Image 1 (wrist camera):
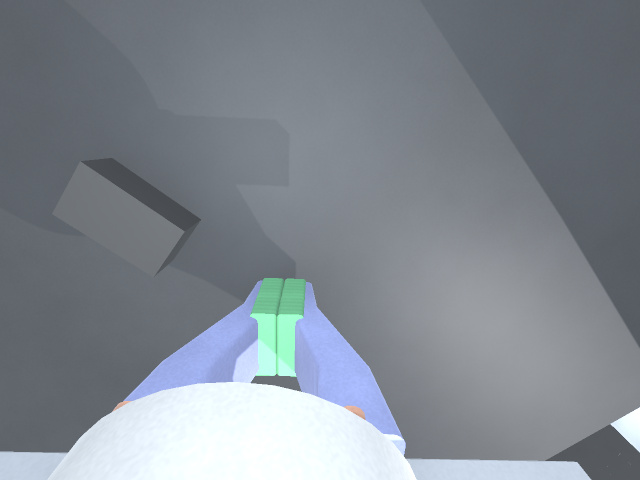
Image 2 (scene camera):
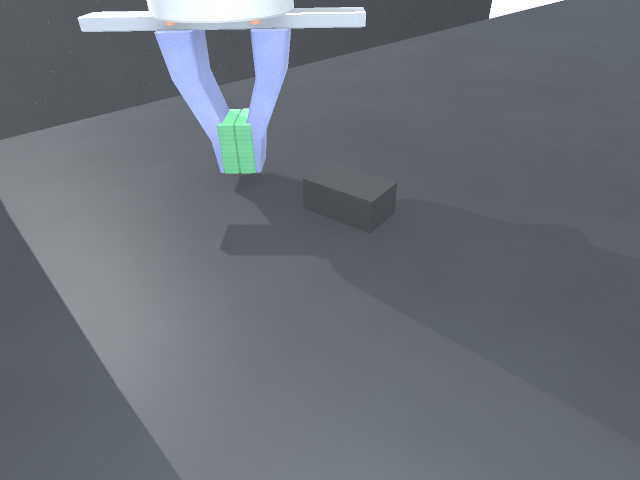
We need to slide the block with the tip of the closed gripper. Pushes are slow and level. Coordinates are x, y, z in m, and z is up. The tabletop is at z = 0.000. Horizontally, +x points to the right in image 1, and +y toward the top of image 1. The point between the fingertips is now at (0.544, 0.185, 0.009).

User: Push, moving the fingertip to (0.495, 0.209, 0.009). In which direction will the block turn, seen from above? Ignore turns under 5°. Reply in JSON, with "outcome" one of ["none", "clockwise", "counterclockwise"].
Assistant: {"outcome": "clockwise"}
